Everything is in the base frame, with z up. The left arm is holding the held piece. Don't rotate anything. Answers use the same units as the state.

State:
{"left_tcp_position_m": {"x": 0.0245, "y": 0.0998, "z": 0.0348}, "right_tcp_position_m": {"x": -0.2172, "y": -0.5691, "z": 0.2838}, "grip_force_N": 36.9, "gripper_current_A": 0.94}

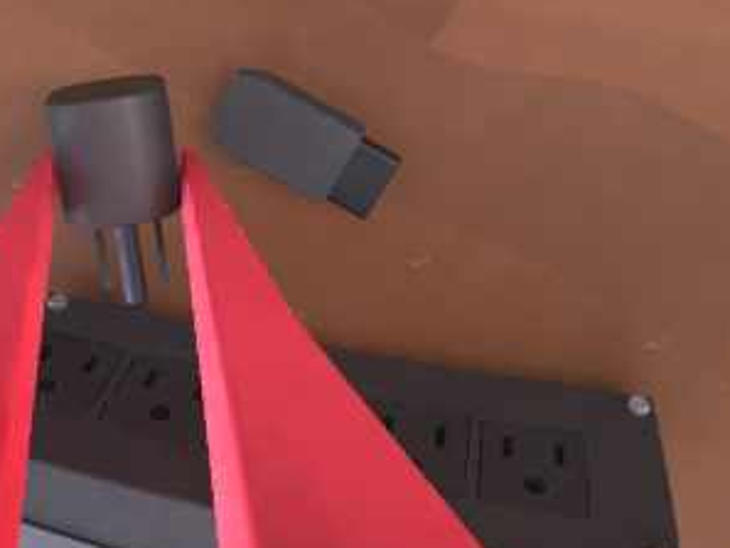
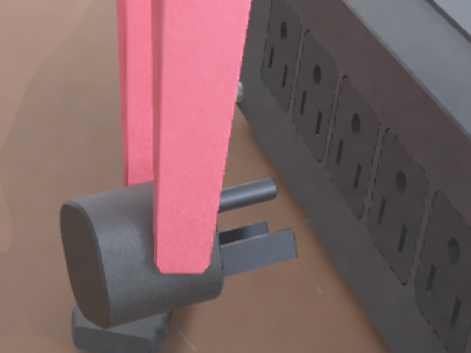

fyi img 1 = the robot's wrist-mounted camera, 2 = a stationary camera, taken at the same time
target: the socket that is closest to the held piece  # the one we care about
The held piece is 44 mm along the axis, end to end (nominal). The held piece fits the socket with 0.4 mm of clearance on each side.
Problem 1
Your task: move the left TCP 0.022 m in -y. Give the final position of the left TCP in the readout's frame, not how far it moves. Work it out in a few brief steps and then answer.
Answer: Now at {"x": 0.0245, "y": 0.0998, "z": 0.0348}
Move by {"x": 0.0000, "y": -0.0220, "z": 0.0000}
x: 0.0245 + 0.0000 = 0.0245
y: 0.0998 - 0.0220 = 0.0778
z: 0.0348 + 0.0000 = 0.0348
Answer: {"x": 0.0245, "y": 0.0778, "z": 0.0348}

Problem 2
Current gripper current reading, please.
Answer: 0.94 A
